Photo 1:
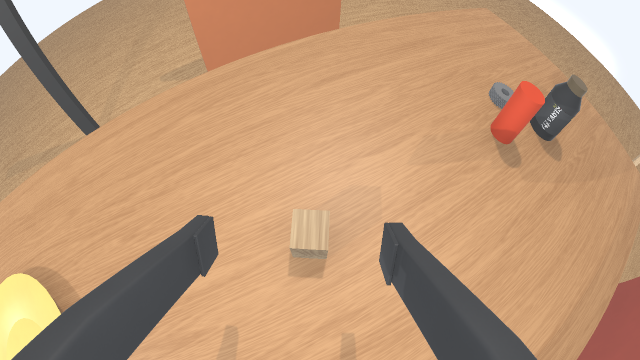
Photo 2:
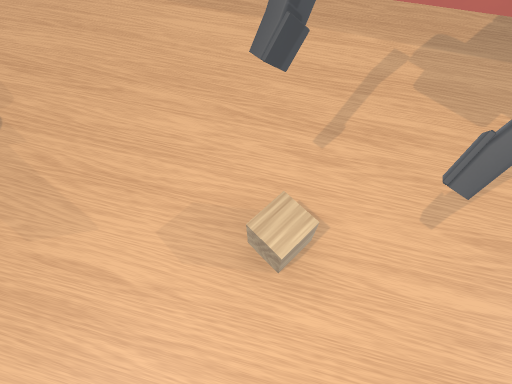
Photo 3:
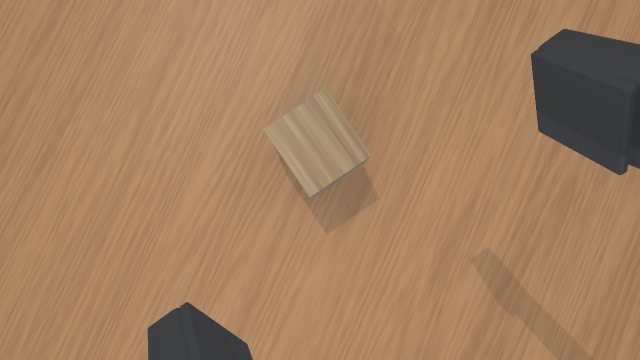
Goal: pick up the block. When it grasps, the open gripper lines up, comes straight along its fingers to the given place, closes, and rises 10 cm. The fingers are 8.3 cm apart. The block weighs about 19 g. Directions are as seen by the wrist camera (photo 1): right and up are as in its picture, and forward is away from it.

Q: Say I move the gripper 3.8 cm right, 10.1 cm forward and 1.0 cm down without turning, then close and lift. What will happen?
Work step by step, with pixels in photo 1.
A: Open fingertips: [302, 224] and [397, 226]
Their height above the table: 1.3 cm
Way in: a finger hits the block at [298, 248].
Answer: A finger hits the block on the way in.
